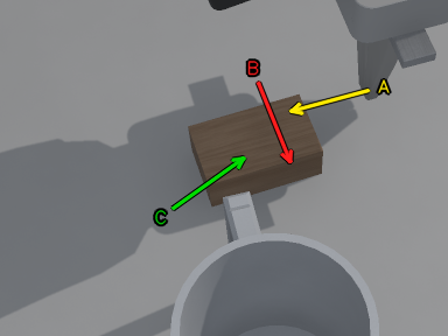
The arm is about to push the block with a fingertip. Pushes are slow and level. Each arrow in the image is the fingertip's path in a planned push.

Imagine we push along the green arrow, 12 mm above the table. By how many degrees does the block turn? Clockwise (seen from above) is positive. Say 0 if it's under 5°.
0
